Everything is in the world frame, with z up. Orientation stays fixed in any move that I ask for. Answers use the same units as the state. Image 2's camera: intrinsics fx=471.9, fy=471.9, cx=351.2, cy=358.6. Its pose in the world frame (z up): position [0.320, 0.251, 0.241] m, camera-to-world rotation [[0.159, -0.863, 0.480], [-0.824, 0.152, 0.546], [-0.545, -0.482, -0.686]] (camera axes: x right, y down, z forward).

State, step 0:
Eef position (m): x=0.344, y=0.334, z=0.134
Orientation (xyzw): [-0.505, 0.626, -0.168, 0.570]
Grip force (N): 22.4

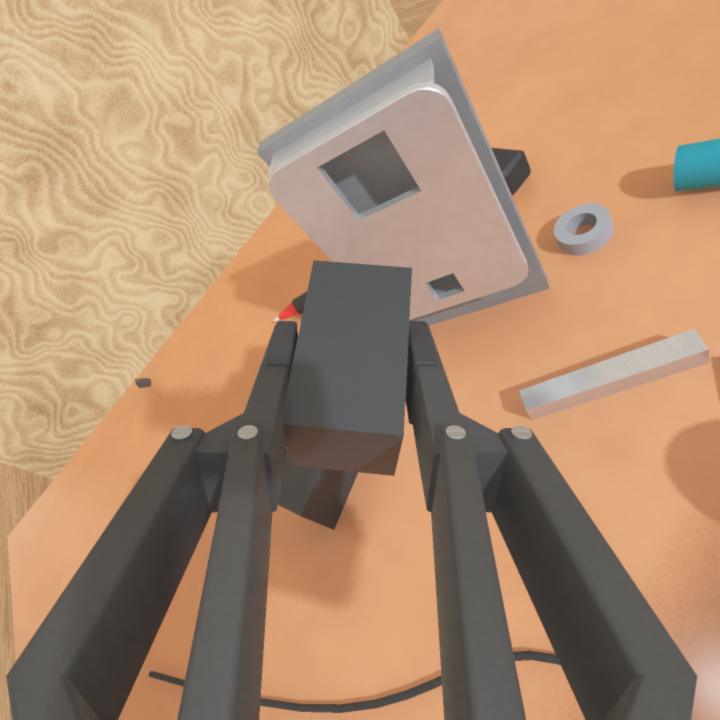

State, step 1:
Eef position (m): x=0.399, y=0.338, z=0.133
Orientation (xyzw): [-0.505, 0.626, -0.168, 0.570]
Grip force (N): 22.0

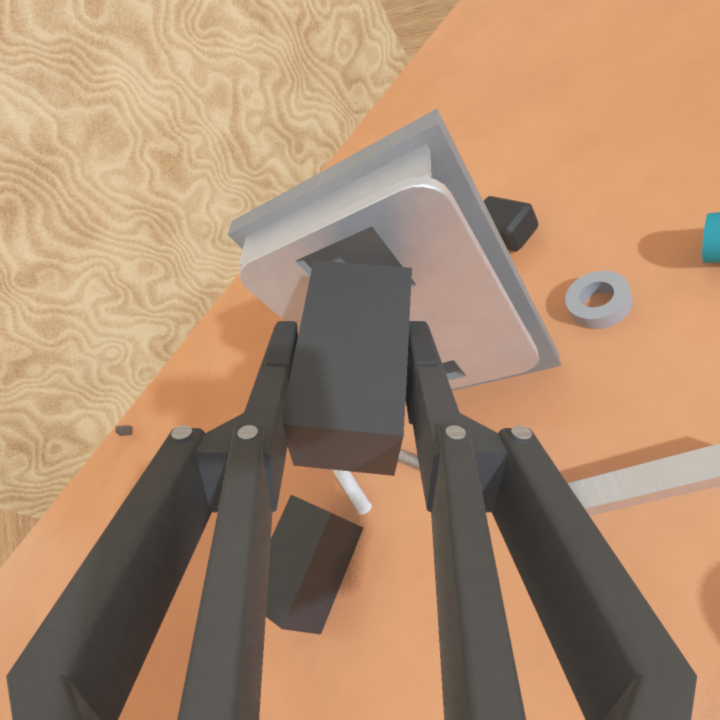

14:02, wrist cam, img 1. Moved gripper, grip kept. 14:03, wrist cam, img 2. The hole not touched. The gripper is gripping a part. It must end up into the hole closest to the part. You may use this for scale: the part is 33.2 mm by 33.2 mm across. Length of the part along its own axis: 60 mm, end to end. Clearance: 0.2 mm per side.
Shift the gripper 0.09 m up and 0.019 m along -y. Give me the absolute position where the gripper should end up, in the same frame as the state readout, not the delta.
x=0.399, y=0.319, z=0.223
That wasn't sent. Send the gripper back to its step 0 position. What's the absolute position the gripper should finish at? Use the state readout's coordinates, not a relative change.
x=0.344, y=0.334, z=0.134
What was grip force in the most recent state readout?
22.0 N
